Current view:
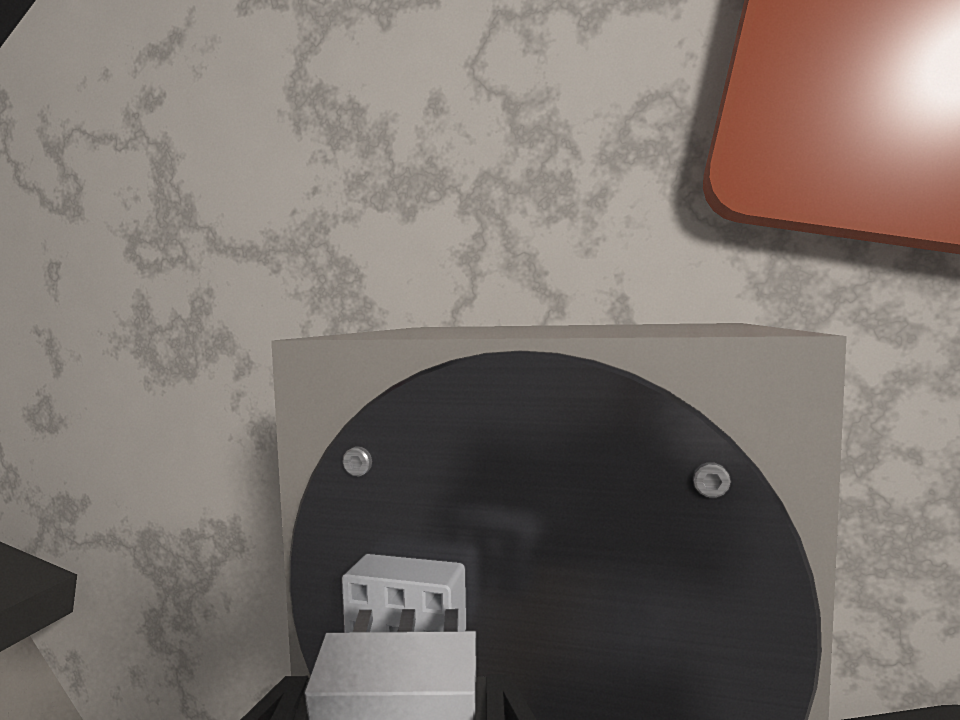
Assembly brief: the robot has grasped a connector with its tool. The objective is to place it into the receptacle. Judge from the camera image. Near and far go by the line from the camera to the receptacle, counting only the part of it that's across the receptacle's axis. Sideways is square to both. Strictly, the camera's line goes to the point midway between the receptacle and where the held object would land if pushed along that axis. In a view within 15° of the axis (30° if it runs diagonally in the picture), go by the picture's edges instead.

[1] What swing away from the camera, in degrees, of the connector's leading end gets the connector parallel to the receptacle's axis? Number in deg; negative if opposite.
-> 1
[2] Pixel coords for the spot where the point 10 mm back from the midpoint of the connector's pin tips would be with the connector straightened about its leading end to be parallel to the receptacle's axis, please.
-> (388, 664)
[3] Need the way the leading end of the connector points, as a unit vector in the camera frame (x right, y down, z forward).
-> [0.00, -0.29, 0.96]
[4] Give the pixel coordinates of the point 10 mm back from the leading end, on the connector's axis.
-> (402, 675)
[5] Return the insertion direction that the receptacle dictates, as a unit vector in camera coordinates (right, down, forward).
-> [0.25, -0.10, 0.96]
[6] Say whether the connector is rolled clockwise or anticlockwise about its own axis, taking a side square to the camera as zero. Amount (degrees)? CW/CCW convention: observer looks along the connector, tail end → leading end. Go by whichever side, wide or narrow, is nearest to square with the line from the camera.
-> Anticlockwise, 10°
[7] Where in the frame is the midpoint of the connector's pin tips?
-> (410, 632)
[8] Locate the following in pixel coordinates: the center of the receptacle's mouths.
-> (395, 617)
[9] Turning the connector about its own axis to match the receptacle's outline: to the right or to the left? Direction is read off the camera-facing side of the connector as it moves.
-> Left
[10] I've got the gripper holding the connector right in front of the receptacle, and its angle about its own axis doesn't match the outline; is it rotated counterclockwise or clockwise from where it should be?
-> It's rotated 2° clockwise from where it should be.
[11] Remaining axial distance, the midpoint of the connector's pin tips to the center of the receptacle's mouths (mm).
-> 5.1 mm
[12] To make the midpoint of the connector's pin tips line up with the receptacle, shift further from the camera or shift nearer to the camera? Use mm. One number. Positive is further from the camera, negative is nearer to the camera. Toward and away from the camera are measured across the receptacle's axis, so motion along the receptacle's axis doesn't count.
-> 3.4
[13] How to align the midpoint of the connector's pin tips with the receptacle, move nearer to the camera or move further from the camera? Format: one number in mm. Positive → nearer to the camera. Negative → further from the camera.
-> -3.4
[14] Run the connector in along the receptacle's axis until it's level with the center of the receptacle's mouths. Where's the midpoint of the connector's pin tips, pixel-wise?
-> (419, 617)
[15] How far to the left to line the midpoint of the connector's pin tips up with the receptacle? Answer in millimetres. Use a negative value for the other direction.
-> 4.0
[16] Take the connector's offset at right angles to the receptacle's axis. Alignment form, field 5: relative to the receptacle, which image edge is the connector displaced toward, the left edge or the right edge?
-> Right edge
